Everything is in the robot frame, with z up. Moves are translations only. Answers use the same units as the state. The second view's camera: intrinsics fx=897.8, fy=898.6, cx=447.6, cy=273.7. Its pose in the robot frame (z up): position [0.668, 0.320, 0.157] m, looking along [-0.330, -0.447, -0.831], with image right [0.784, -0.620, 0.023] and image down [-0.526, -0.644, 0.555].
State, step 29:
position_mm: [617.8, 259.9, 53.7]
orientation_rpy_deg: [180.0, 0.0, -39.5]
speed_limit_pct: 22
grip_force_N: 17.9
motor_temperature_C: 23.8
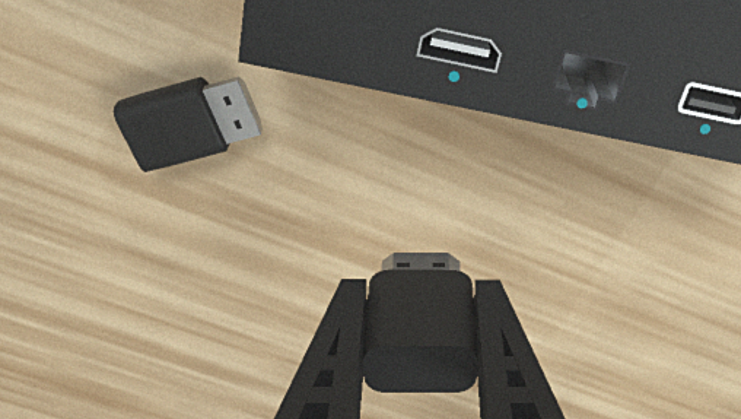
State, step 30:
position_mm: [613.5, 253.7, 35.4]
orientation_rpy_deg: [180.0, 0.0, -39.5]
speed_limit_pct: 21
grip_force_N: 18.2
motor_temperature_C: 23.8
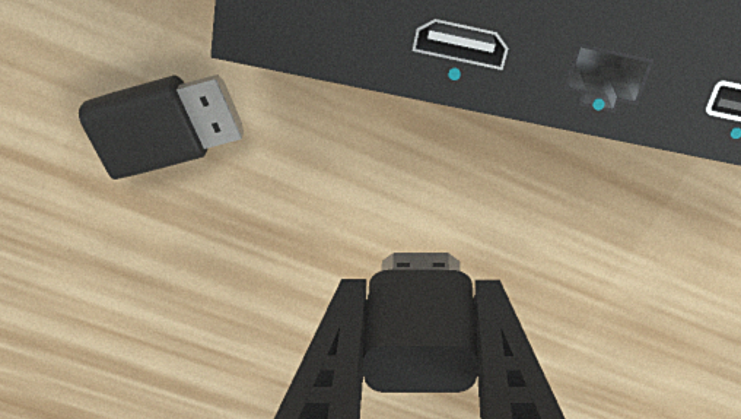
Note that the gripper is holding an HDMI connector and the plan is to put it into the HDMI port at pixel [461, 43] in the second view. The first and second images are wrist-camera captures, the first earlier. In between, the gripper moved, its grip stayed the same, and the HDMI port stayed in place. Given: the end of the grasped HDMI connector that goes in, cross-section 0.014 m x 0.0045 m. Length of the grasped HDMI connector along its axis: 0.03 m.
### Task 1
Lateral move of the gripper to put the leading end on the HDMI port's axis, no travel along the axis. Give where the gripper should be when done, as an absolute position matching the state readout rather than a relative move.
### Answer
[642.4, 278.3, 35.4]
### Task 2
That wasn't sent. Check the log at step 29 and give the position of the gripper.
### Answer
[617.8, 259.9, 53.7]
